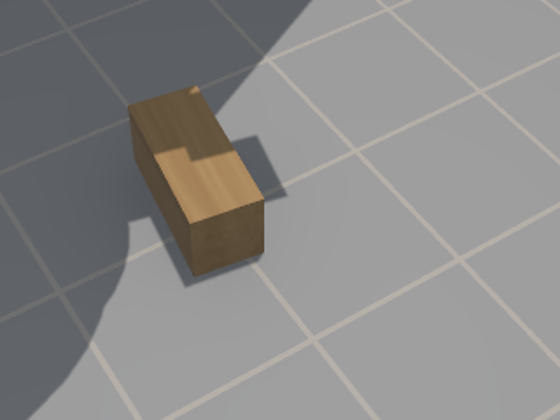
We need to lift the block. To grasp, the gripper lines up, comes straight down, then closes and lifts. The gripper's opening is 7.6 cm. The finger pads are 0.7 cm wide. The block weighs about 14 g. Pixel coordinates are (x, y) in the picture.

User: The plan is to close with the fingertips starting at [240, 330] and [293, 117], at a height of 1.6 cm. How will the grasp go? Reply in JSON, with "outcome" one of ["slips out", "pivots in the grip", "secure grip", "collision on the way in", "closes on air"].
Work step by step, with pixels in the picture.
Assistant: Way in: clear.
The fingers overlap it by 0.7 cm from their tips.
They meet a corner or a slope.
That's too steep for friction to hold.
Answer: {"outcome": "slips out"}
